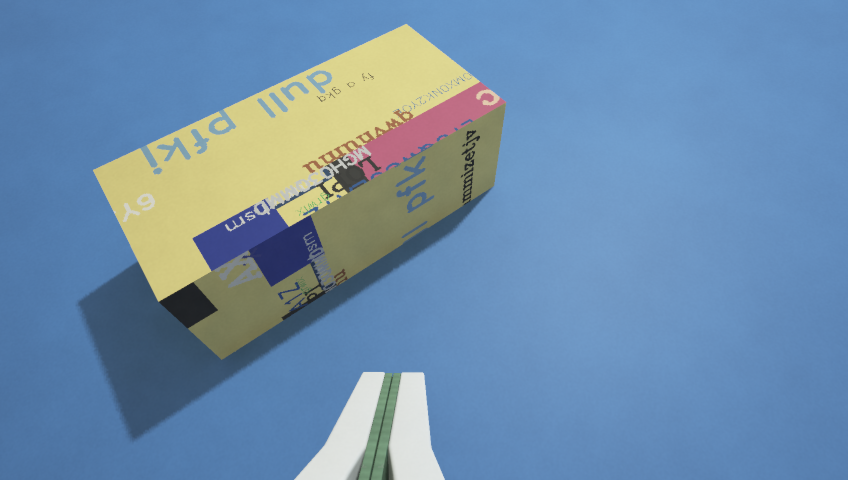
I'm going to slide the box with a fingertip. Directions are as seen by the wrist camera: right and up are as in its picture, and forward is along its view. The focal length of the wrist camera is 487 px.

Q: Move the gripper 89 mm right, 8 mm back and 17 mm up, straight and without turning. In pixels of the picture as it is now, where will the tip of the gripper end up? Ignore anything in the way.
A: [830, 323]

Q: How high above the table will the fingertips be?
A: 26 mm

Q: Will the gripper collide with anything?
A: No.
